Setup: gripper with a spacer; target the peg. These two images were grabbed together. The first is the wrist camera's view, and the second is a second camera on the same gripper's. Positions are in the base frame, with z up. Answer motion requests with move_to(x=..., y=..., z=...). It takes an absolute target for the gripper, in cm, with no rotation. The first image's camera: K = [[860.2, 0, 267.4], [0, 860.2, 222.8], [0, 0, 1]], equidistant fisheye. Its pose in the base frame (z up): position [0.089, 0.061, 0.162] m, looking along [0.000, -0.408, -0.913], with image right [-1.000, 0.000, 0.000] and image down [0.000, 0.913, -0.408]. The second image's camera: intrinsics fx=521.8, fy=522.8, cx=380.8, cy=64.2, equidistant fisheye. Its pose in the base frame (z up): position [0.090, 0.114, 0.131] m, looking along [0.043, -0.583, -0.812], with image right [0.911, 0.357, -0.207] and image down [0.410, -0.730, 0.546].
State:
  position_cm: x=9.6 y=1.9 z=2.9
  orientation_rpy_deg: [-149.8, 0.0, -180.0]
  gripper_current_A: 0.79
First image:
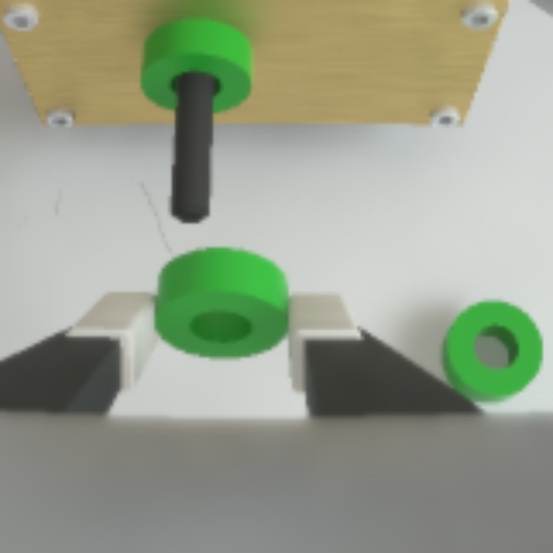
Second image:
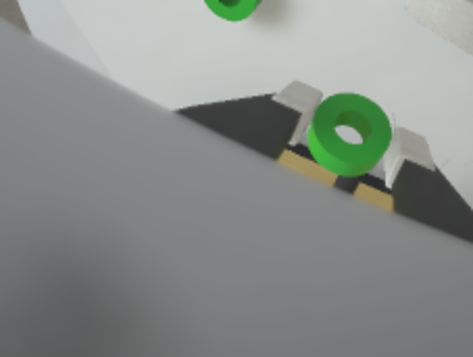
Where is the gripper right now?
x=9.6 y=1.9 z=2.9
